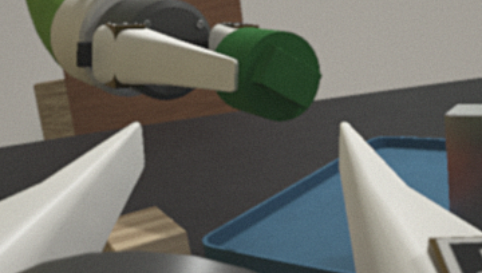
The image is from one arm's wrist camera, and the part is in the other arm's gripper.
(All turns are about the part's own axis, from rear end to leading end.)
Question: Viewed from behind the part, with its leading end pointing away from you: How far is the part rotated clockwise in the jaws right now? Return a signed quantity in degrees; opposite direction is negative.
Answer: -26
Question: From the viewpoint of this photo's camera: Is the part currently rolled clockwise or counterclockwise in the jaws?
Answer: clockwise
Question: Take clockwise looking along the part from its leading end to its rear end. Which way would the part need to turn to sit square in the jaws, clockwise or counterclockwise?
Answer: counterclockwise
